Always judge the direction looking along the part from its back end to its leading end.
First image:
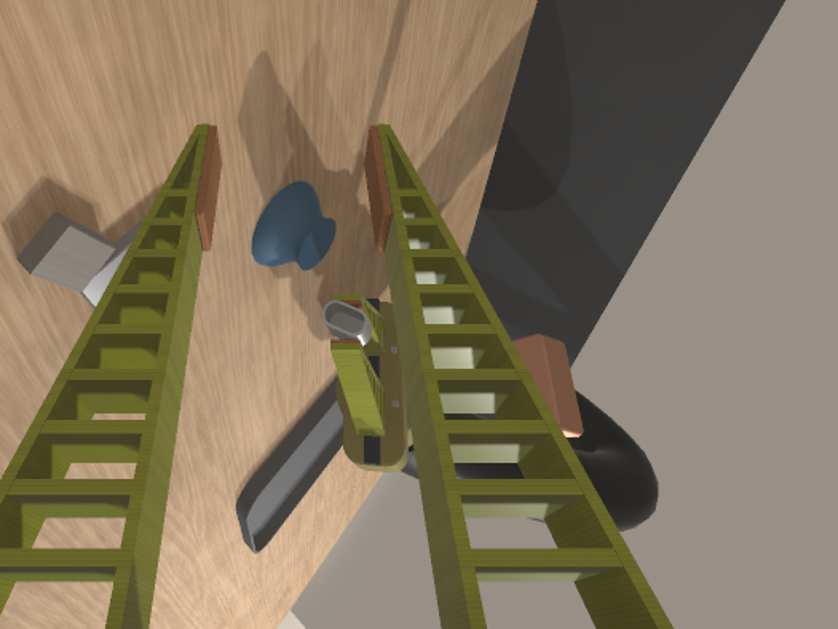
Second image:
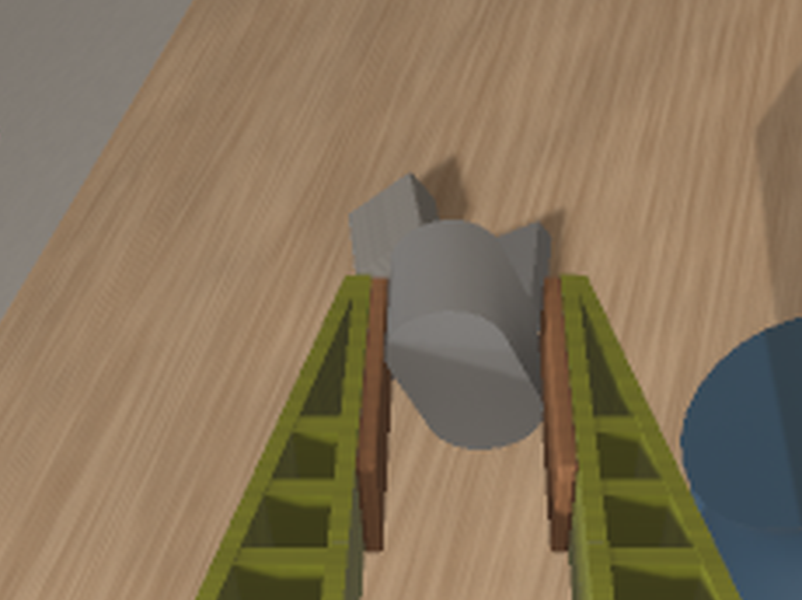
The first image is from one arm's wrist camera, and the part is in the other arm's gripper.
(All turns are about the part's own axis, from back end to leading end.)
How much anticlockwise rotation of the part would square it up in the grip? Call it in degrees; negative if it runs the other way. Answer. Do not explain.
-24
